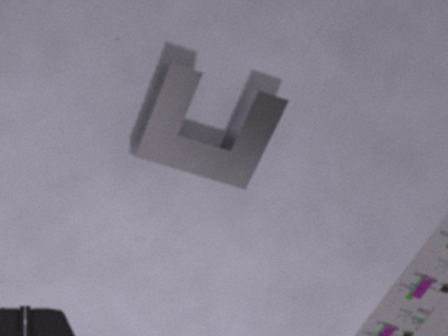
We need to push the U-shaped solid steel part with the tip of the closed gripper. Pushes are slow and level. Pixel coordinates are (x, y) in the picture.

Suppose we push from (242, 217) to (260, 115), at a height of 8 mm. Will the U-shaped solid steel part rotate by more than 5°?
Yes
